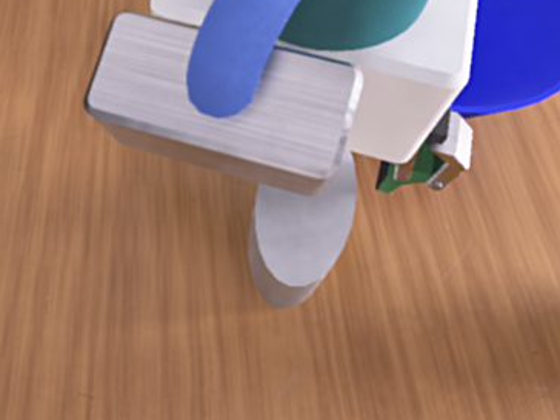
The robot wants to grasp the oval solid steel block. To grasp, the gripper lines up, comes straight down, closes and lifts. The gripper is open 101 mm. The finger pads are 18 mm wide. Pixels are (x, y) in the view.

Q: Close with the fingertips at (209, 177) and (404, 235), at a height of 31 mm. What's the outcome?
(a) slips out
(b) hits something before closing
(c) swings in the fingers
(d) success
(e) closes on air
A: d
